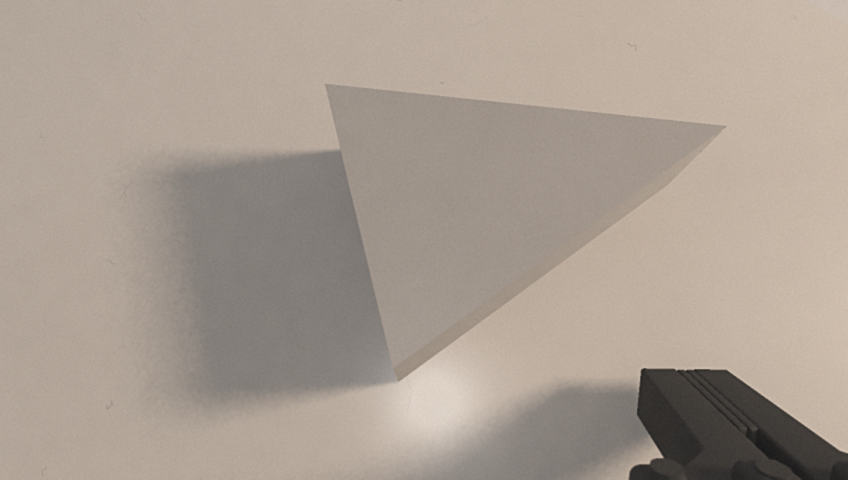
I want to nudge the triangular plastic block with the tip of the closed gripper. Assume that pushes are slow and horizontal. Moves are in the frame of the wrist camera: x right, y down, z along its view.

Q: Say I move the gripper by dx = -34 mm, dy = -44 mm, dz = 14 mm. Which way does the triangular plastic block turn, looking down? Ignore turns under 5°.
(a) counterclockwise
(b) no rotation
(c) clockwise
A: a
